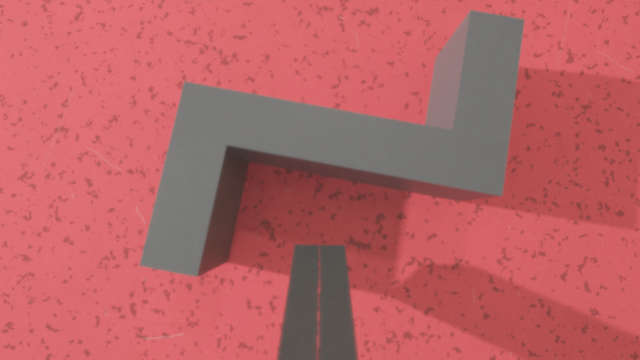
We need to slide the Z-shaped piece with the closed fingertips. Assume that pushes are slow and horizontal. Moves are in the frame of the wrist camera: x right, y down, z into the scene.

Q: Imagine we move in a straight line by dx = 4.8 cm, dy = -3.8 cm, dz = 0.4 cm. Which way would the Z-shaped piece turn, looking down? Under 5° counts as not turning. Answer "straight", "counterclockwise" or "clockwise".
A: counterclockwise
